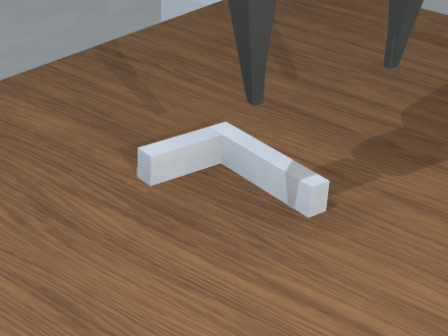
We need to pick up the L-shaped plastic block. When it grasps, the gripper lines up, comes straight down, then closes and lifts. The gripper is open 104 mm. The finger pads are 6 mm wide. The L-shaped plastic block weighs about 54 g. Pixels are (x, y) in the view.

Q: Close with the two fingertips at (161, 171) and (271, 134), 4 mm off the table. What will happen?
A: A finger hits the L-shaped plastic block on the way in.
